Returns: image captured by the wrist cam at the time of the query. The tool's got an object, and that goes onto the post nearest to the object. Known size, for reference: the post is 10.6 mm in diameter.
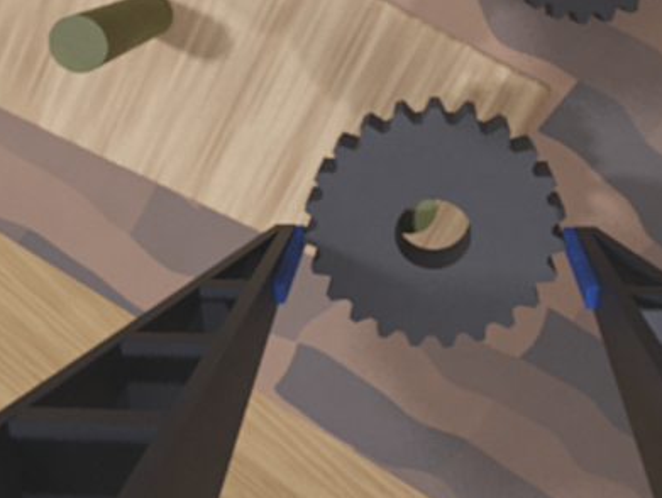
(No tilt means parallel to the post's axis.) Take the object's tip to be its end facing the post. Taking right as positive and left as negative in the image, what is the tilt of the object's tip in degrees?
6°
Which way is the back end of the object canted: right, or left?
It's canted left.
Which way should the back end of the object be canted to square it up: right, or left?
It should be canted right.
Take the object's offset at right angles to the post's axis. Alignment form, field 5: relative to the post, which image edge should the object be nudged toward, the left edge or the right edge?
Left edge
